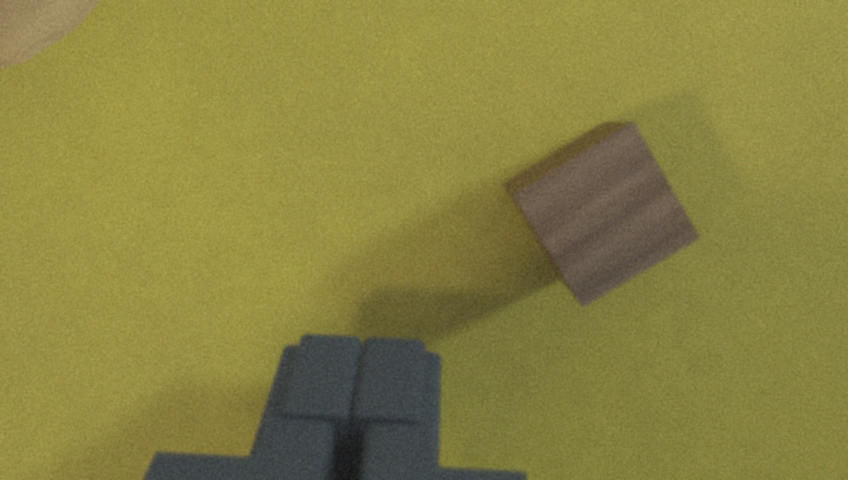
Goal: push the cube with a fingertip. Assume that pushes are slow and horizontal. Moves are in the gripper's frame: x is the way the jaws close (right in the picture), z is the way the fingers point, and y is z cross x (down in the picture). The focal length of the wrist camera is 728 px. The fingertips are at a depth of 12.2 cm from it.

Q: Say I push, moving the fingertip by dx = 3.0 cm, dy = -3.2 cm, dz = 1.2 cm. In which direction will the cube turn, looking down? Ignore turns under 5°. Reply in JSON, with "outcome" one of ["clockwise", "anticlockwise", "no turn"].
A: {"outcome": "clockwise"}
